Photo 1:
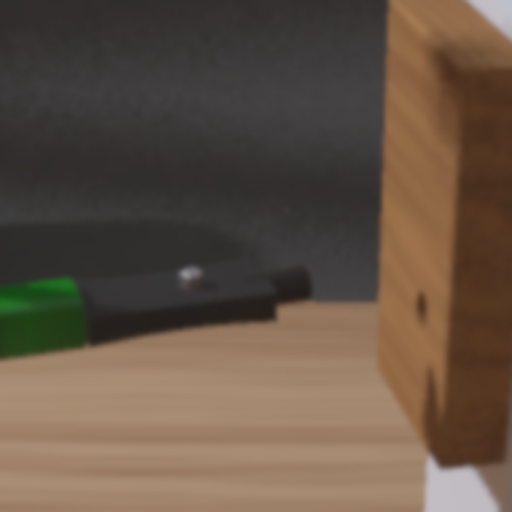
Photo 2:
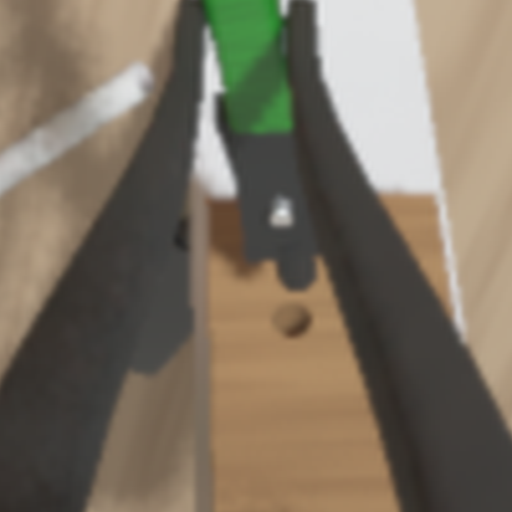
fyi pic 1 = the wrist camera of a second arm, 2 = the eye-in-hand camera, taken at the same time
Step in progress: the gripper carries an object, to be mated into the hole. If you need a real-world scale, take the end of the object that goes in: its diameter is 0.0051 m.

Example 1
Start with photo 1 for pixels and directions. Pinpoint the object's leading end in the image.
[305, 283]
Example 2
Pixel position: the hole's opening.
[422, 310]
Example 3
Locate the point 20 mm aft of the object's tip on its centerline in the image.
[166, 301]
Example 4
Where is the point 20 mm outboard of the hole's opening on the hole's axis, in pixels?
[285, 323]
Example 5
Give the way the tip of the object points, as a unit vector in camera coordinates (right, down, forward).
[0.91, -0.21, 0.35]
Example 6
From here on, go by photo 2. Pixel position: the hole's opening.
[291, 319]
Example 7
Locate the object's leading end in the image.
[297, 275]
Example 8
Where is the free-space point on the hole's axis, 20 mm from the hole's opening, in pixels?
[292, 223]
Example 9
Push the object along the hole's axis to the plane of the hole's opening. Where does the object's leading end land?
[297, 356]
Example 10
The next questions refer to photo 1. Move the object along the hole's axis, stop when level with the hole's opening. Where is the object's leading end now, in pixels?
[423, 273]
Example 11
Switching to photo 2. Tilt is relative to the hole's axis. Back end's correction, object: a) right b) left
a
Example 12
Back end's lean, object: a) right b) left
b
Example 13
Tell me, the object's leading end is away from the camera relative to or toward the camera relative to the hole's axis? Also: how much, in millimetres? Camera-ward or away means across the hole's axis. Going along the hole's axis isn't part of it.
5.4 mm toward
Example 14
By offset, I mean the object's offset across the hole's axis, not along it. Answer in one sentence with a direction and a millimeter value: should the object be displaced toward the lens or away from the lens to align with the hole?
It should be displaced 5.4 mm away from the lens.
